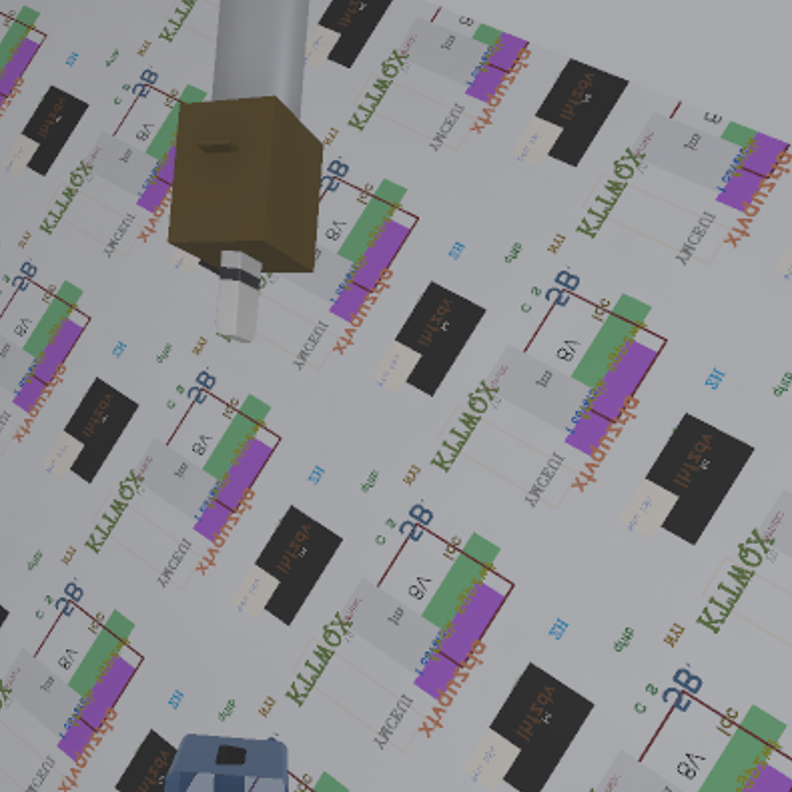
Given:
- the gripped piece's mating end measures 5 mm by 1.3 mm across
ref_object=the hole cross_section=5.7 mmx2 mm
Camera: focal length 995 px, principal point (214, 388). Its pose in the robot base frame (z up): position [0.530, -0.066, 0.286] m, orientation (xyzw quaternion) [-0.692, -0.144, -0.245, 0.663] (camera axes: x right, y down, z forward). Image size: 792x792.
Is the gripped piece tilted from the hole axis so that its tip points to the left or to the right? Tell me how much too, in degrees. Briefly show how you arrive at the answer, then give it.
Tip at (237, 338)
20 mm back along its center line: (259, 69)
If it were straight, that would be at (254, 73)
The difference has a component of 4.5 px to the right
At about 13.52 px/mm, that's 4.5 / 13.52 = 0.3 mm
Its tail end leans asin(0.3 / 20) = 1° that way, so its tip points to the left
So: 1° left
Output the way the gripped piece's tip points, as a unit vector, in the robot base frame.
[0.44, -0.14, -0.89]
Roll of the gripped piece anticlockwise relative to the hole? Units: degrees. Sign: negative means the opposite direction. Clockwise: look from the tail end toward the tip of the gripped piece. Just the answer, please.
-21
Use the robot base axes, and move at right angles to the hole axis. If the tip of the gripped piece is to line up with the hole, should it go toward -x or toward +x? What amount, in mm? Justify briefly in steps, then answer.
Move to the right ≈ 1.5 mm, along [0.87, -0.16, 0.47]
Move away from the viewer ≈ -0.2 mm, along [0.23, 0.97, -0.09]
x: 1.5 × 0.87 + -0.2 × 0.23 = 1.3 mm
So: 1.3 mm +x
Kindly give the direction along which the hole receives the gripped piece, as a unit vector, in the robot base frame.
[0.45, -0.18, -0.88]
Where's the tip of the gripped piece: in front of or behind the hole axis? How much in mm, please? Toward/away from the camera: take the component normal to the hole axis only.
0.2 mm behind
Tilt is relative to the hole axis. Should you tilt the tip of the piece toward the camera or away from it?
toward
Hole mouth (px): (231, 755)
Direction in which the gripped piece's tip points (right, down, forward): [-0.08, 0.99, -0.07]
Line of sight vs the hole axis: 77°
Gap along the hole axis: 28.9 mm
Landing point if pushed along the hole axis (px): (210, 752)
